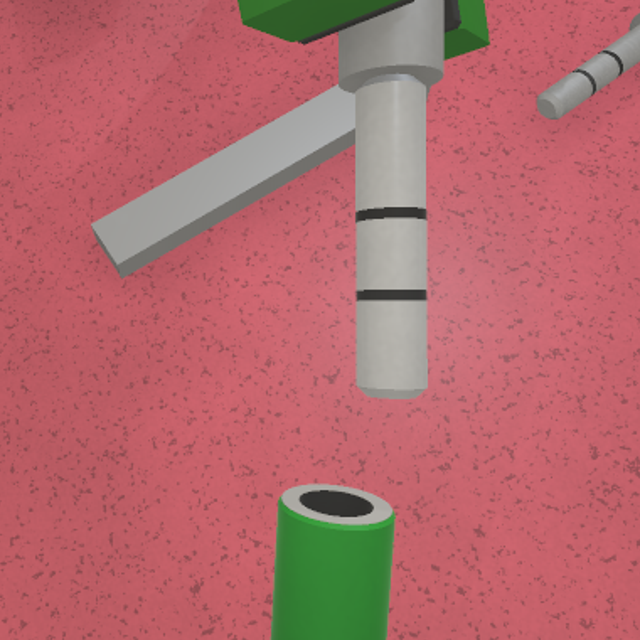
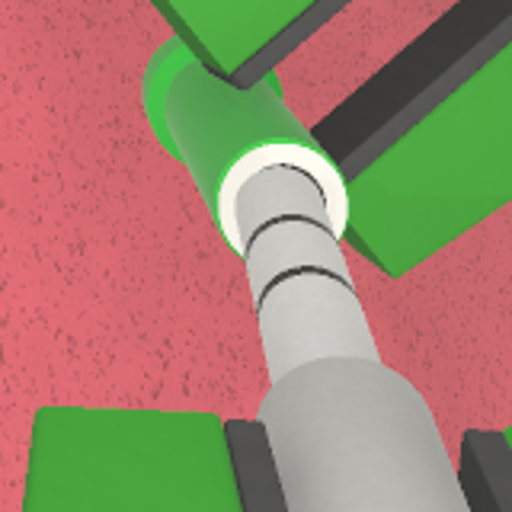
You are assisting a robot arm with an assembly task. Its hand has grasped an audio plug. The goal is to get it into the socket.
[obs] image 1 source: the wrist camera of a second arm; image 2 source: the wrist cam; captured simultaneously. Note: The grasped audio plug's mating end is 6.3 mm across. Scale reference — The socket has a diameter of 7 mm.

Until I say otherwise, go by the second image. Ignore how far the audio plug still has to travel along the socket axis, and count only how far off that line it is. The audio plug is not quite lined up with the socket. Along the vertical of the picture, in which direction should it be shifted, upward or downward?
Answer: Downward

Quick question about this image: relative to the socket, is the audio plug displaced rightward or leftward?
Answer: It's displaced leftward.

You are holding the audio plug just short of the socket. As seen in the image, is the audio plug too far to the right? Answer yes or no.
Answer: No

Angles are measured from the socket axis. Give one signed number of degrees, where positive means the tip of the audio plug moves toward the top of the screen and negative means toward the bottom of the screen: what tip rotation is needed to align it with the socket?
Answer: -6

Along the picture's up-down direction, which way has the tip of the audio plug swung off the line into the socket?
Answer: Upward

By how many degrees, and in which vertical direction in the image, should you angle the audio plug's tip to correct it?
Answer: 6° down

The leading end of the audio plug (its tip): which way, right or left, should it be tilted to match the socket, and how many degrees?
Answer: Left, 5°

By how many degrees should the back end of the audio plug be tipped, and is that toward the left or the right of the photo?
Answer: 5°, toward the right.
